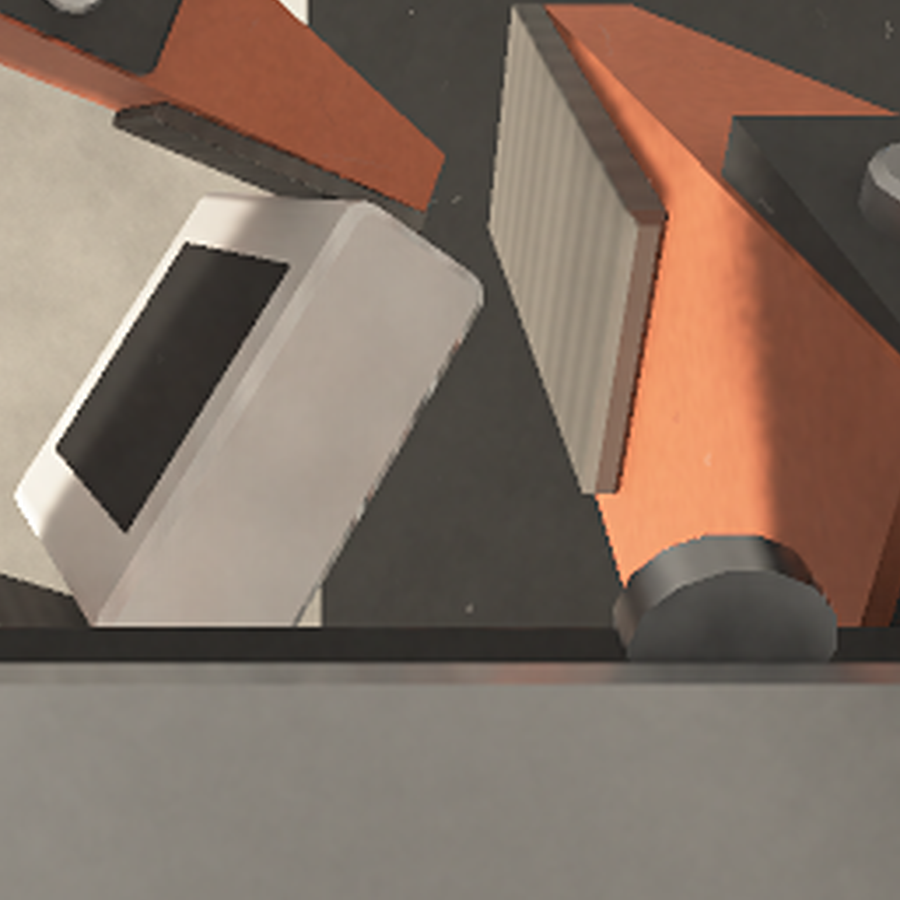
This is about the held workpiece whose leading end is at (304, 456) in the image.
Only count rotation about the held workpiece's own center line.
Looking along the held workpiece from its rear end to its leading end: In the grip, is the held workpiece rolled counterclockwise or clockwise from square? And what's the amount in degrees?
11.8 degrees counterclockwise

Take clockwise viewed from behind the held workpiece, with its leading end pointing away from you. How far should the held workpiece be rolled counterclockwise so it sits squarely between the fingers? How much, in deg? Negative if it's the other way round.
-11.8
